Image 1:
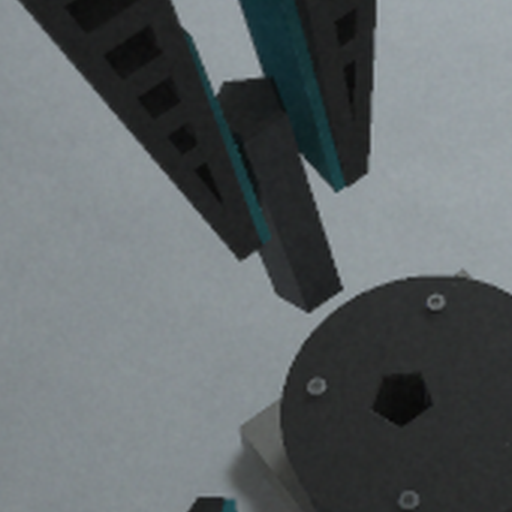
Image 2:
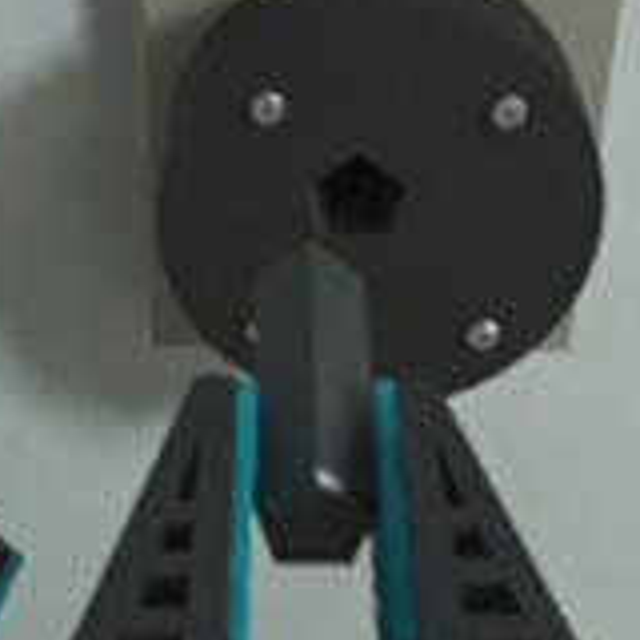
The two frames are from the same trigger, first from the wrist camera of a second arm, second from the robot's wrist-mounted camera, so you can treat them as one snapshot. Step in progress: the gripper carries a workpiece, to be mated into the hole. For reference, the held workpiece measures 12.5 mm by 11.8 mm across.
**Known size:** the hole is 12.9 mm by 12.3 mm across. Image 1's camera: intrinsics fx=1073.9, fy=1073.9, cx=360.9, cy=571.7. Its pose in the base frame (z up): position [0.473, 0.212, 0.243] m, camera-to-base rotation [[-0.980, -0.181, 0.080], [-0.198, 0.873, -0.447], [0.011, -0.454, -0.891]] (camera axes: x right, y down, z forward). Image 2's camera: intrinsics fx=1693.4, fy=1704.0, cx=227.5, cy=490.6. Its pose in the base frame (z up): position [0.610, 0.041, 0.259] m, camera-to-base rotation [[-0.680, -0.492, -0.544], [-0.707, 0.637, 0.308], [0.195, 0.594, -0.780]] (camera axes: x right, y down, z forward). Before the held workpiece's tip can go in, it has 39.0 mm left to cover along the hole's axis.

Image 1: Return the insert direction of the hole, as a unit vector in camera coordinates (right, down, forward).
[0.17, 0.33, 0.93]

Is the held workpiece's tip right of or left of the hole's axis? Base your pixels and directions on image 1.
left

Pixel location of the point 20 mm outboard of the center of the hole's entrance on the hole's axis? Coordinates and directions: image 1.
(387,349)

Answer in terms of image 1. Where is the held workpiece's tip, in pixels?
(311,285)

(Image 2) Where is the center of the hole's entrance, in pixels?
(356,201)

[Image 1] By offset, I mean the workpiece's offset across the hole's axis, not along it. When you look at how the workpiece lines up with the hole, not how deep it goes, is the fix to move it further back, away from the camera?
No

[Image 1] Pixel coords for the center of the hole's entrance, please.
(400,398)

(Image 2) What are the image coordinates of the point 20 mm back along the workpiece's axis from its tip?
(311,382)

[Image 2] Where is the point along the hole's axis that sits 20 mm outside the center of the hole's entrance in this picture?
(361,274)

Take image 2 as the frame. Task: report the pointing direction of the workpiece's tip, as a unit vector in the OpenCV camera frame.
[0.02, -0.60, 0.80]

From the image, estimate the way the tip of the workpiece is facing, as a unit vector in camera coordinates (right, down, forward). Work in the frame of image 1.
[0.17, 0.33, 0.93]

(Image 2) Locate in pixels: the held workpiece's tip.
(308,287)

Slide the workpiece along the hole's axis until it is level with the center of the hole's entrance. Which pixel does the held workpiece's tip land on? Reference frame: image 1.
(349,390)

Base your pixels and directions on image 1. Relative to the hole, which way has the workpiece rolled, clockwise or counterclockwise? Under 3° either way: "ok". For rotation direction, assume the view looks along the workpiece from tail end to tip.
ok

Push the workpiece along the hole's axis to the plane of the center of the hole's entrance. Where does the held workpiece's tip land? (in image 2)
(304,140)
